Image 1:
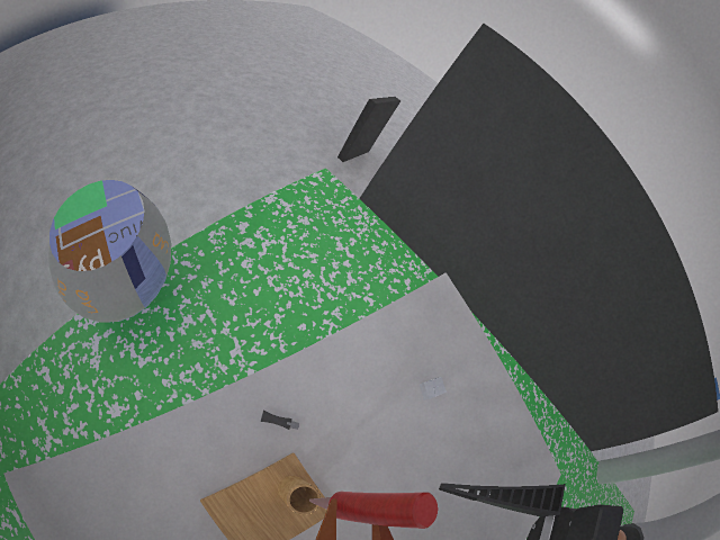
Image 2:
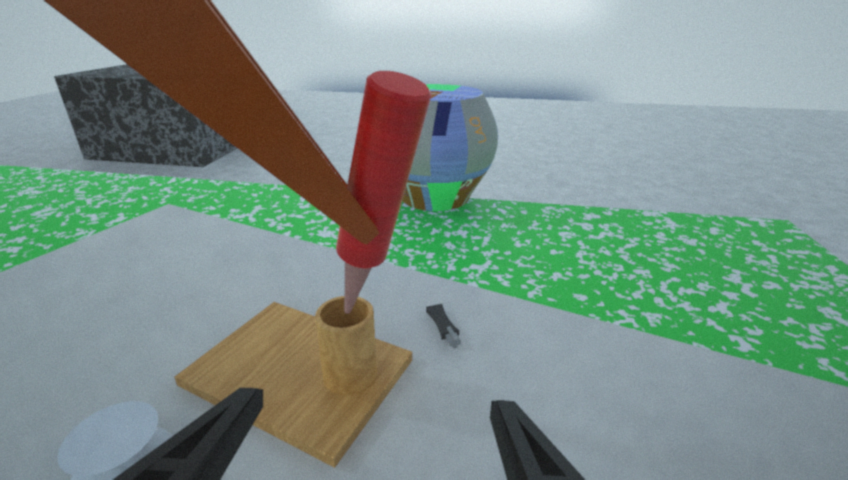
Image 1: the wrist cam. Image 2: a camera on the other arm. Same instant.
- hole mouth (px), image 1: (304, 499)
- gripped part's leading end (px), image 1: (310, 500)
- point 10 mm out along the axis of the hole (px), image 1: (308, 503)
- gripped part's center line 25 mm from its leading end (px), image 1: (335, 504)
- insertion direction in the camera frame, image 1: [-0.43, 0.48, 0.77]
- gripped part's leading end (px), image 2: (347, 311)
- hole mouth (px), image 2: (344, 312)
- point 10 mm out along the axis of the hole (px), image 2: (342, 290)
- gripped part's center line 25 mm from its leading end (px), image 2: (358, 262)
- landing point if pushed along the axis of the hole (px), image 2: (348, 317)
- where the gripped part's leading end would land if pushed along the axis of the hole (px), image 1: (309, 499)
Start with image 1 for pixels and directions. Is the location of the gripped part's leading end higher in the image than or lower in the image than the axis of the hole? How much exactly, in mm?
0.1 mm higher
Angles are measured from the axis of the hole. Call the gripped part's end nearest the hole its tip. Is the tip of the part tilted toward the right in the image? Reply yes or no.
no
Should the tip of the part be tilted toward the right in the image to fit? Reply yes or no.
yes
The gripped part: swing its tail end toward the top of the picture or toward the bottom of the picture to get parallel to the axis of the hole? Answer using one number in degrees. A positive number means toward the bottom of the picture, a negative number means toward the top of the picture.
7
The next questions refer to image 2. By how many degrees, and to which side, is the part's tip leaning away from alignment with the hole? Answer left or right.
12 degrees, left
